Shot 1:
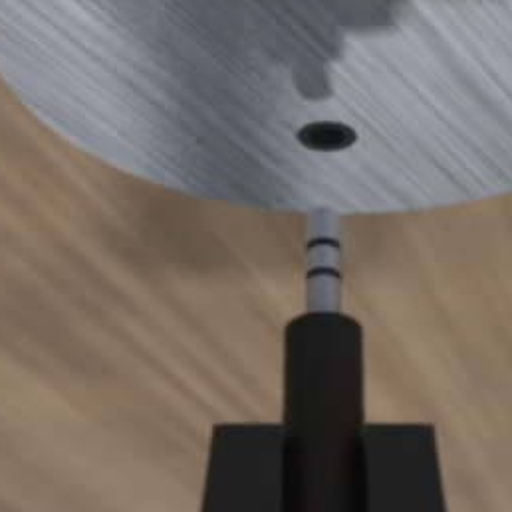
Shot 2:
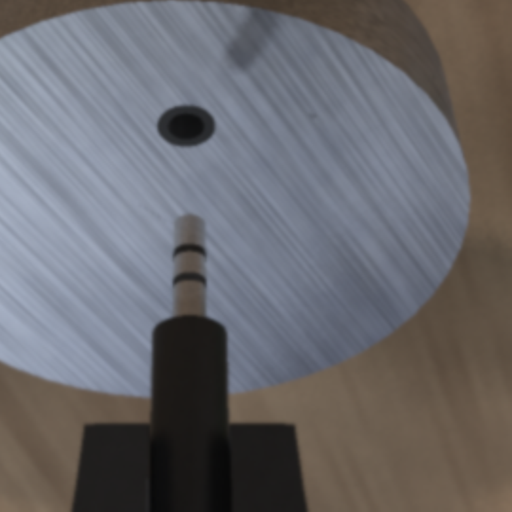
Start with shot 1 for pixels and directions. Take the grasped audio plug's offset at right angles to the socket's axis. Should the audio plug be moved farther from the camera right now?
Yes
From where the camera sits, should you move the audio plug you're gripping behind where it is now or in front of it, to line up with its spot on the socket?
Behind
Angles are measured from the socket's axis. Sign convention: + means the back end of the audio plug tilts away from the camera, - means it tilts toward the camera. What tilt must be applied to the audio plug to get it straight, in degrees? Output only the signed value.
+7
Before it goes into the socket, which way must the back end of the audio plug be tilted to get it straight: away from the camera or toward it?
The back end must be tilted 7° away from the camera.
